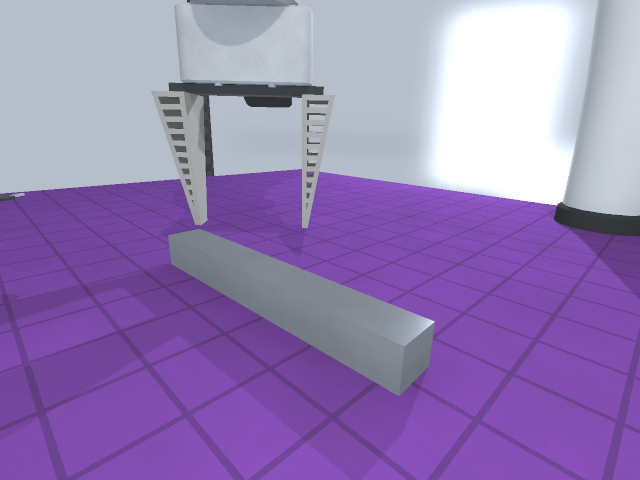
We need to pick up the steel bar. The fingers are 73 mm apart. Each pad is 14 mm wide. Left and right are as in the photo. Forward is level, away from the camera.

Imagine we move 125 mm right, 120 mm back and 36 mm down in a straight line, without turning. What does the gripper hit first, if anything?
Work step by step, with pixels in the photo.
Path of the gripper's tip: (253, 223) to (485, 375)
Height above the table: 29 mm to -7 mm
After 33 mm, a finger hits the steel bar at (224, 238).
Answer: The steel bar
